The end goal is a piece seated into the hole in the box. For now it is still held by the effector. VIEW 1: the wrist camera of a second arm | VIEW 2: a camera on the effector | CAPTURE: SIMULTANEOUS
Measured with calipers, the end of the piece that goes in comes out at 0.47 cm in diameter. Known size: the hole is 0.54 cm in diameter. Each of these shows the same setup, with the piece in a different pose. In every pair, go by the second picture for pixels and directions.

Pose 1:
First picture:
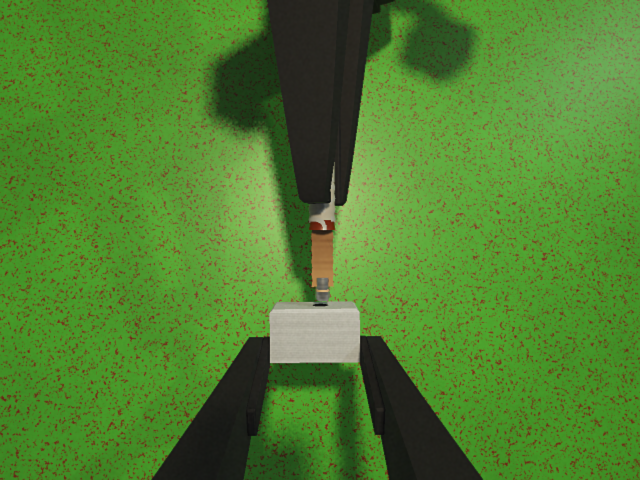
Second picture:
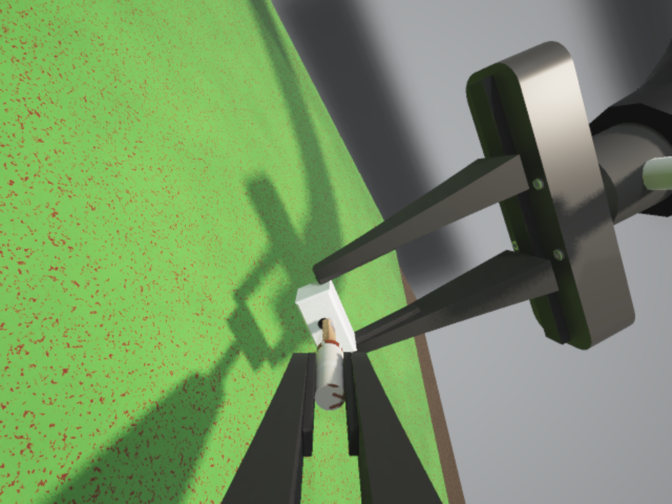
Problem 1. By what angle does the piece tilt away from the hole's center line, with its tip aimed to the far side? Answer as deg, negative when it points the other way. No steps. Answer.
0
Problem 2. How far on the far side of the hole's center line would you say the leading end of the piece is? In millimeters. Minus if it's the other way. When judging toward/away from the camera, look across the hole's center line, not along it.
-1.7
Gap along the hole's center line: 2.1 mm

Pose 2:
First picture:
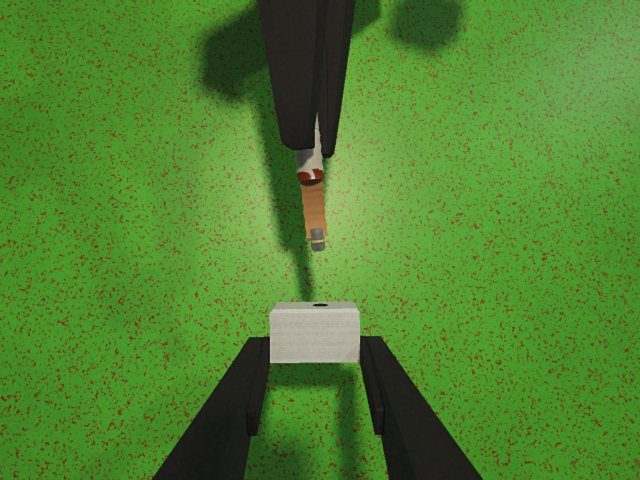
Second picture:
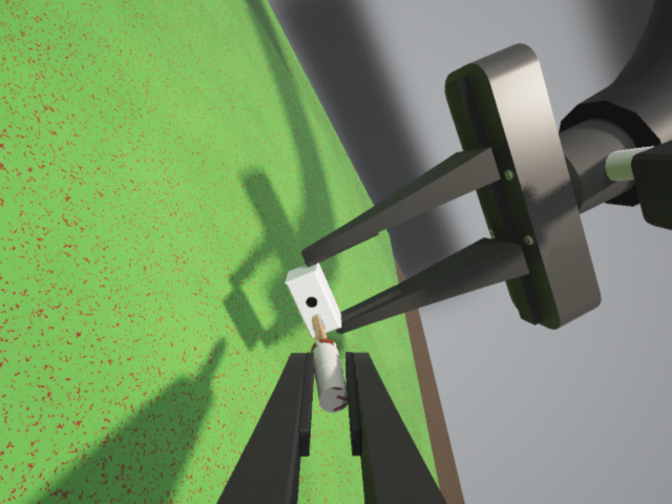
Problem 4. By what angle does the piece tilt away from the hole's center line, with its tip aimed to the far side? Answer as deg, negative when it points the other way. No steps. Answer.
-3
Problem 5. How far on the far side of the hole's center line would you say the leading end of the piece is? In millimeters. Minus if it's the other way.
-0.9
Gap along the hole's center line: 18.9 mm

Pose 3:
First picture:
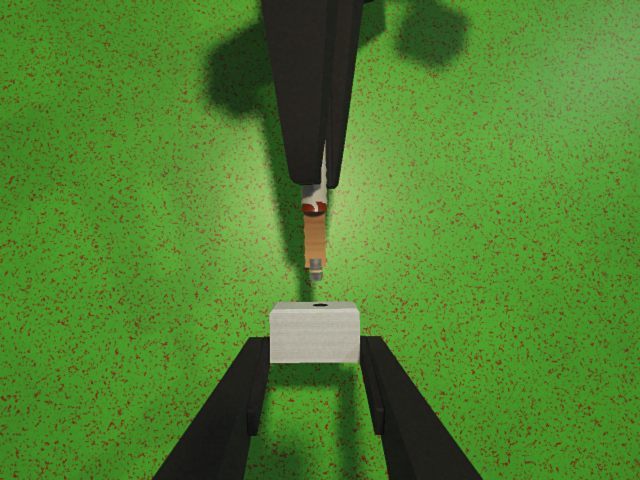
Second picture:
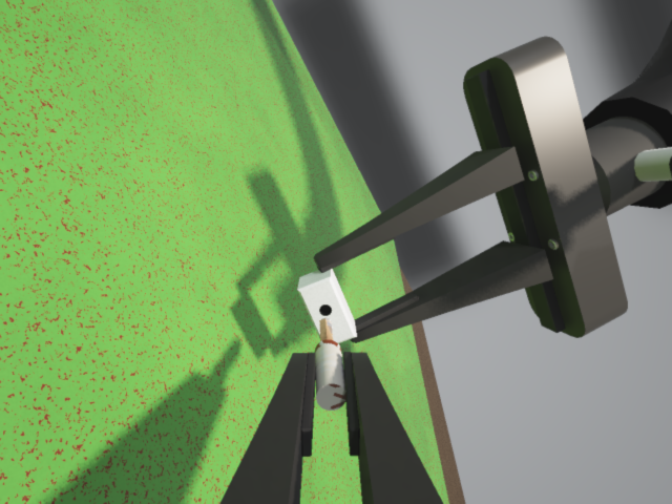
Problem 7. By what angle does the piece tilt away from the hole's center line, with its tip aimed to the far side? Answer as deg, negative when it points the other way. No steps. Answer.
0
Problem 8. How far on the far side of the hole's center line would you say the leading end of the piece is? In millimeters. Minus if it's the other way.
1.5
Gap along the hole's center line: 8.4 mm

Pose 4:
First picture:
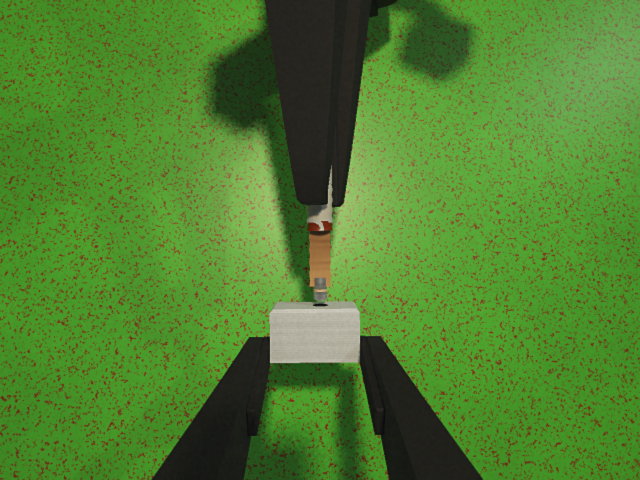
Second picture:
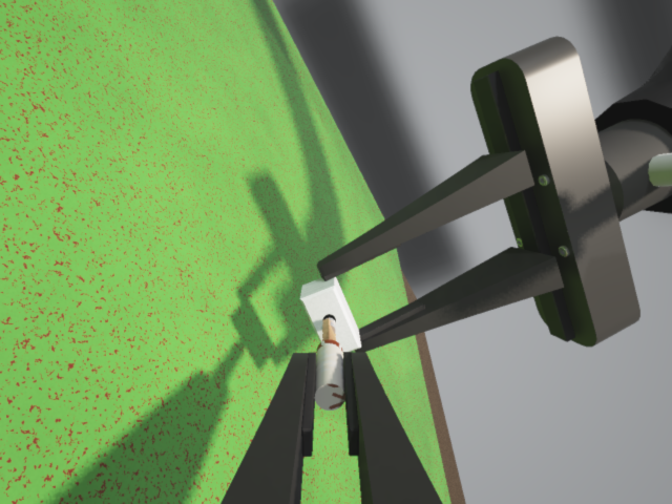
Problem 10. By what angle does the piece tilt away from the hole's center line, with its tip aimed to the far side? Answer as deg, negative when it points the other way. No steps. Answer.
0
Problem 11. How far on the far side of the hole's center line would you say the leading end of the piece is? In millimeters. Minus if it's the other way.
0.0
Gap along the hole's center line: 1.8 mm

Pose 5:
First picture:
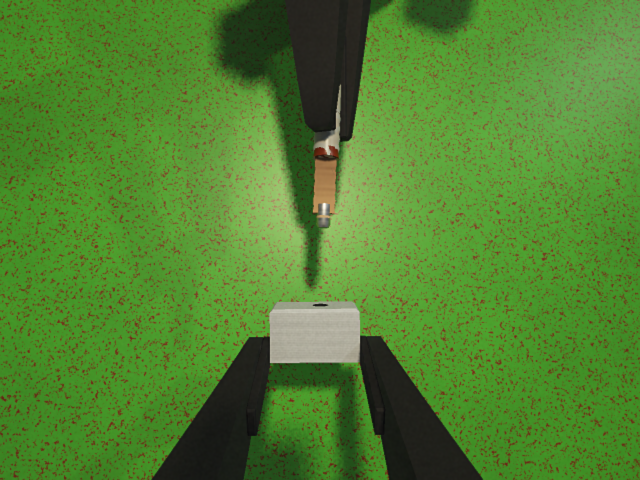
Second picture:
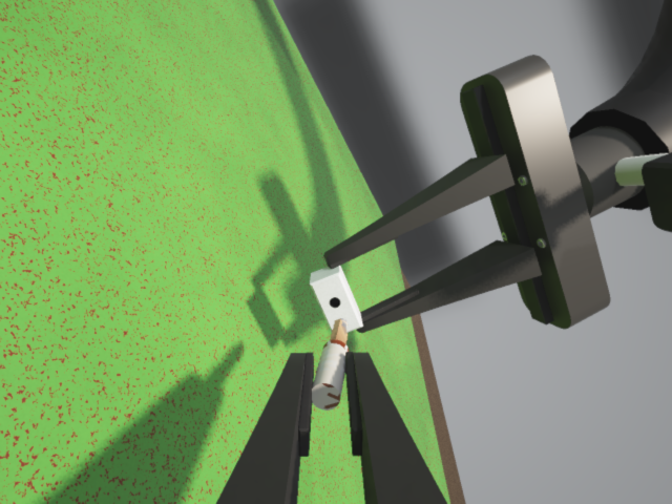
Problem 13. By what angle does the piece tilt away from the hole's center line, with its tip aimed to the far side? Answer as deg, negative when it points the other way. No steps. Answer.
1
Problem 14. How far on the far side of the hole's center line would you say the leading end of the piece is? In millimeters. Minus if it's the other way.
-2.0
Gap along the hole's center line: 26.6 mm

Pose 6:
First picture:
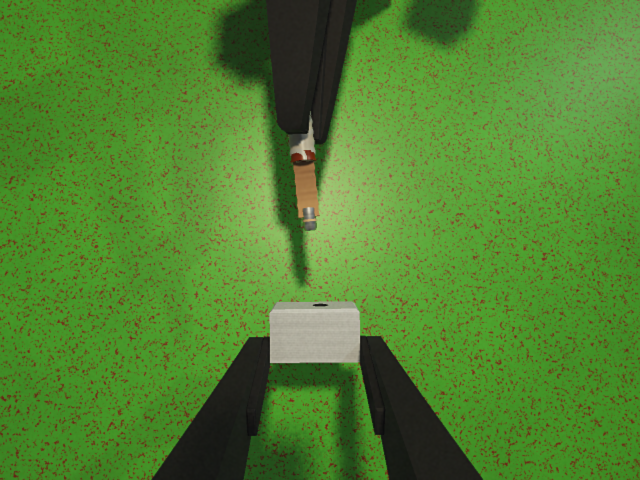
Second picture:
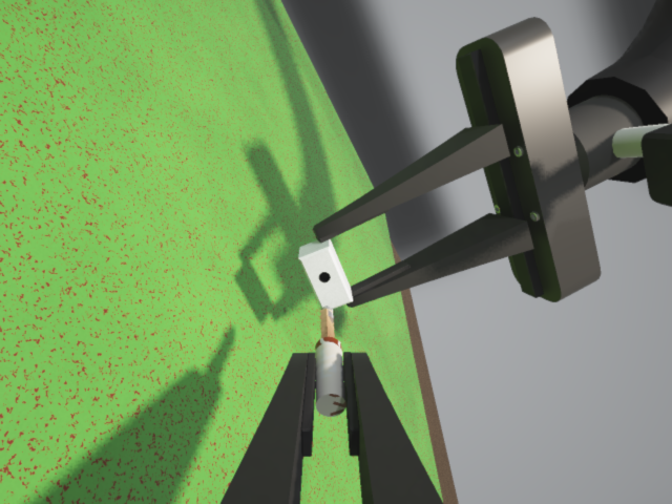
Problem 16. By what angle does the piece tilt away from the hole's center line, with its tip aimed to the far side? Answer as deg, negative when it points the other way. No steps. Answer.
-6
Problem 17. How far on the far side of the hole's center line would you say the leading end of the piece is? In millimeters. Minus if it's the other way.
3.2
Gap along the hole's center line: 25.7 mm
